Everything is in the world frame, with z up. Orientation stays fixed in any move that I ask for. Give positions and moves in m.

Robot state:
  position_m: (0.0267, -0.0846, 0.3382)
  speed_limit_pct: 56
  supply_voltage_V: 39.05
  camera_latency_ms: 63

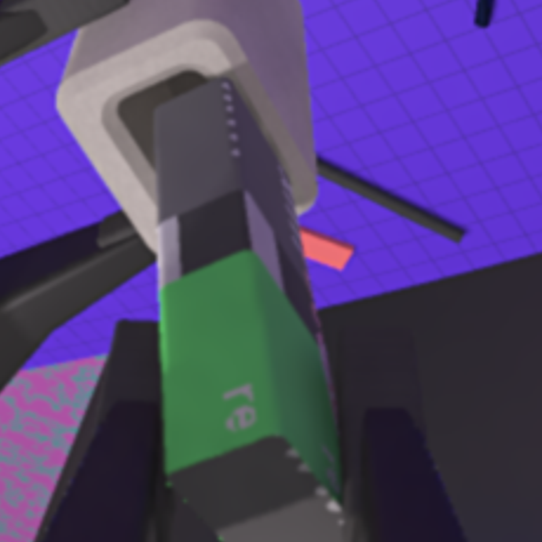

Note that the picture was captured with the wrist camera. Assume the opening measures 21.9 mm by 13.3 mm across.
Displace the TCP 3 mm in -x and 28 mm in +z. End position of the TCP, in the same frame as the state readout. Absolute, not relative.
(0.0237, -0.0846, 0.3662)
